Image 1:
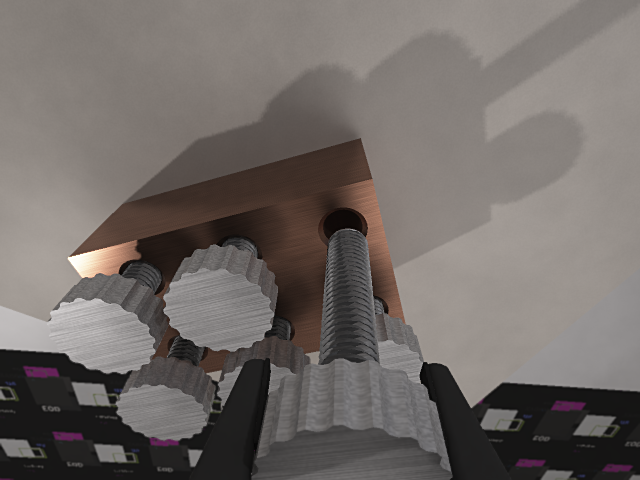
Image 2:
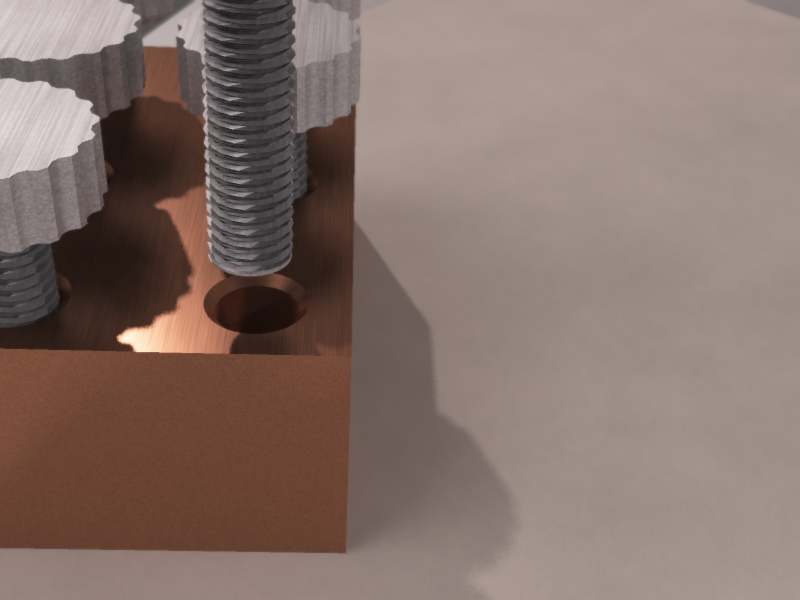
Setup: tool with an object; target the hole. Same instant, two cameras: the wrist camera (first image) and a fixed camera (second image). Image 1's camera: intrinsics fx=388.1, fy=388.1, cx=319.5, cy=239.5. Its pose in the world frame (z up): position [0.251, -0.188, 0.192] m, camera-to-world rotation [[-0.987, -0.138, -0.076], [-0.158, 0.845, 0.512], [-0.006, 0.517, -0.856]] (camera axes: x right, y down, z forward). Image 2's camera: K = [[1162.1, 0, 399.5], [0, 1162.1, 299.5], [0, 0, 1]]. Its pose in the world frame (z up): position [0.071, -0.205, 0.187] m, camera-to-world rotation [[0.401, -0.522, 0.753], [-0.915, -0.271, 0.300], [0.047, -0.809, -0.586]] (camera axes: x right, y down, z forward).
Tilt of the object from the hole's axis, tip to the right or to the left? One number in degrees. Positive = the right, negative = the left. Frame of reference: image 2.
-1
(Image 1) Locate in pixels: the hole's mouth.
[342, 229]
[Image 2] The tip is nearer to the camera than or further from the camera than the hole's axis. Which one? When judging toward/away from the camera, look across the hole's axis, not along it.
nearer
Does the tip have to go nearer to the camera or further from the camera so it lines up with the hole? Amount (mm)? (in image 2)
further, 1.1 mm
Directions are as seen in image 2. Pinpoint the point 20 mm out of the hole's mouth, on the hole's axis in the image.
[253, 214]
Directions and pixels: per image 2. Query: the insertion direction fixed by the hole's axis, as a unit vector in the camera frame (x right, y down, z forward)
[-0.05, 0.81, 0.59]
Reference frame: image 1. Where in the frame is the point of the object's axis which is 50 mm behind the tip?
[348, 340]
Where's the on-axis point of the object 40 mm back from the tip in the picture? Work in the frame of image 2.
[248, 53]
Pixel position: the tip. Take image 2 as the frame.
[250, 256]
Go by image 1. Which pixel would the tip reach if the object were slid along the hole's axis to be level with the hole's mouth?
[346, 230]
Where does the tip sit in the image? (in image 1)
[347, 245]
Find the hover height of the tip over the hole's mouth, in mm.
11.5 mm
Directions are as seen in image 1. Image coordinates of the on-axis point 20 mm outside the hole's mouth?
[345, 256]
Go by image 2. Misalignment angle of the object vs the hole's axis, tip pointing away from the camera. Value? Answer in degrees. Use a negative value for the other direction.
-3
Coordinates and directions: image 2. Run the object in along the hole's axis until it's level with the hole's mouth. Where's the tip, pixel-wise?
[252, 305]
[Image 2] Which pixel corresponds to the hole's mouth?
[256, 301]
